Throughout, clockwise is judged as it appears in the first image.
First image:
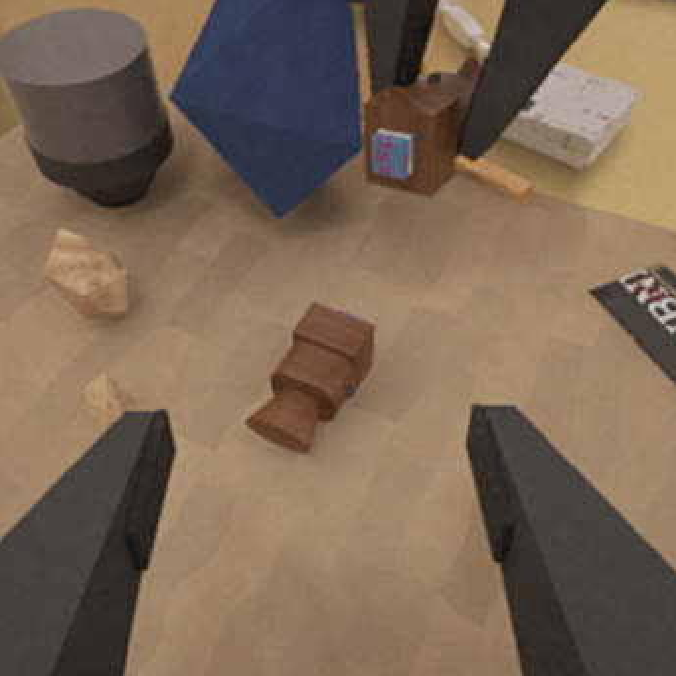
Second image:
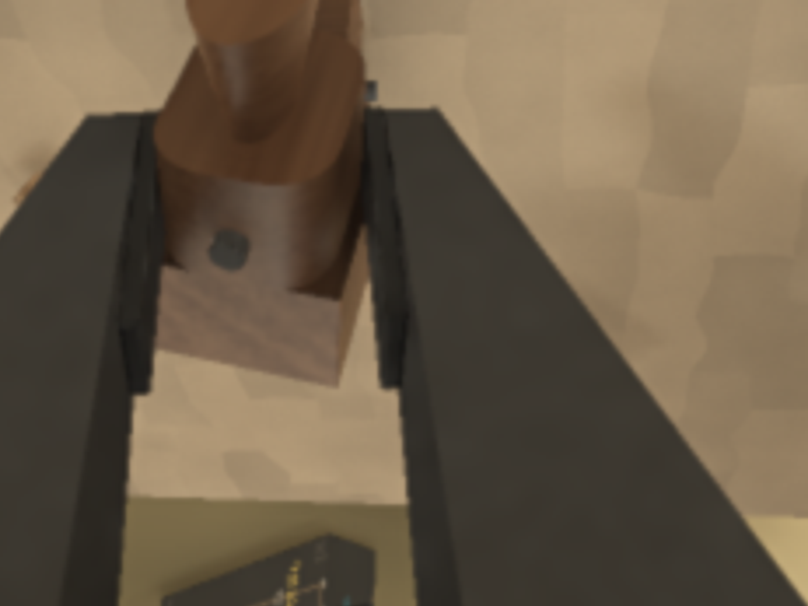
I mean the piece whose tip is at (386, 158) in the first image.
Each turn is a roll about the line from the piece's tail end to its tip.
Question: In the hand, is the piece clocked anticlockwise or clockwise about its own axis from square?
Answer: Anticlockwise
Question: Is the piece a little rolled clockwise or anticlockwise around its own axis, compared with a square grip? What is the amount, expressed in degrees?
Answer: 16° anticlockwise
